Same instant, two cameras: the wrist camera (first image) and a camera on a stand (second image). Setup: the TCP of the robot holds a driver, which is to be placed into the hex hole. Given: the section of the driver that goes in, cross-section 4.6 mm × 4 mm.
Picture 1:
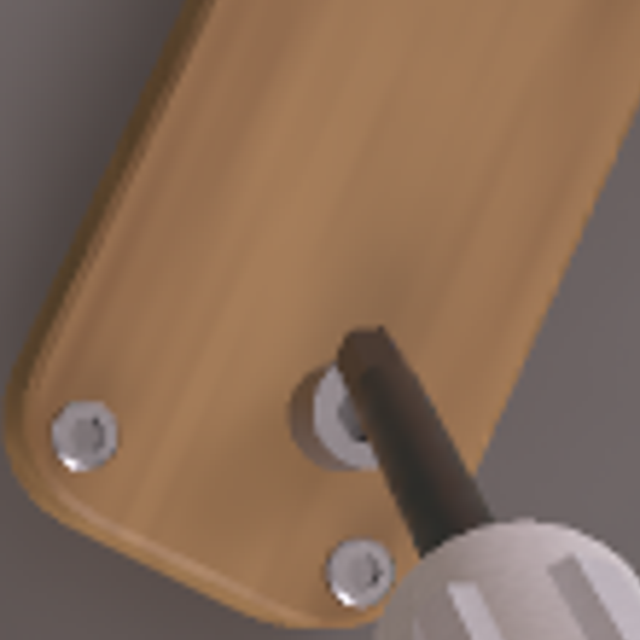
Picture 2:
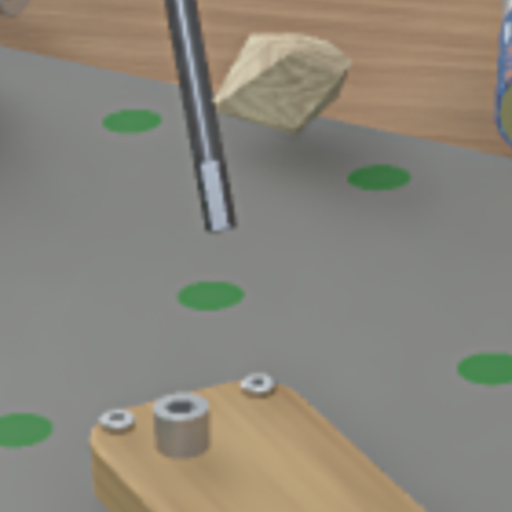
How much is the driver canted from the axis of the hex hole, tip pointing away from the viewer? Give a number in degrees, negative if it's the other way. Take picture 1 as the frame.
14
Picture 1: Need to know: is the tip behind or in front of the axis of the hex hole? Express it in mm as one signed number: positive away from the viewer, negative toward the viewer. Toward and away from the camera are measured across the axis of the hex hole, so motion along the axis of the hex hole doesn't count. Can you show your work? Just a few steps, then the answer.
Picture 1: tip at (367, 356), hex hole at (367, 411)
Picture 2: tip at (221, 230), hex hole at (181, 406)
Let g be the gap along the axis, d the offset away from picture 1's camera, and s the offset downward in picture 1
s ≈ -3.8 mm
In picture 1 it looks 0.7 mm out along the axis: 0.31 g + 0.95 d + 0.02 s = 0.7
In picture 2 it looks 25.2 mm out along the axis: 0.88 g - 0.41 d + 0.23 s = 25.2
Solving: g = 26.0 mm, d = -7.7 mm
Final answer: -7.7
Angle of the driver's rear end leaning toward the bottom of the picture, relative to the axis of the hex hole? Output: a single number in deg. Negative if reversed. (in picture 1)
17
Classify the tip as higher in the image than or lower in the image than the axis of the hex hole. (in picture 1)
Higher
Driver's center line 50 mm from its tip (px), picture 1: (491, 608)
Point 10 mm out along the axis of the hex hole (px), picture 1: (411, 404)
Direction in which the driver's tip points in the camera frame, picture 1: [-0.01, -0.28, 0.96]
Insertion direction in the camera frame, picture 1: [-0.19, 0.06, 0.98]
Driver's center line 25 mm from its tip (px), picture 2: (190, 57)
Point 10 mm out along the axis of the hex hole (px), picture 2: (178, 346)
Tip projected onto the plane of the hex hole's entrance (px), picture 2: (227, 388)
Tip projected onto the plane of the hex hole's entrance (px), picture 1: (258, 381)
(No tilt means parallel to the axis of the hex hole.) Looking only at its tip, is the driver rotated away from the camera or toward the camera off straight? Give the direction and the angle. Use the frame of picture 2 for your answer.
Toward the camera, 20°
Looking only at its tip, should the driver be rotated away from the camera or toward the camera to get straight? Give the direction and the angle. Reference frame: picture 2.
Away from the camera, 20°
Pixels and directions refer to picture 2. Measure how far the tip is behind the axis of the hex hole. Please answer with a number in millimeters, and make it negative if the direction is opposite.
4.9
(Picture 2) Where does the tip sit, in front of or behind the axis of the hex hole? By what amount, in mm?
Behind, 4.9 mm
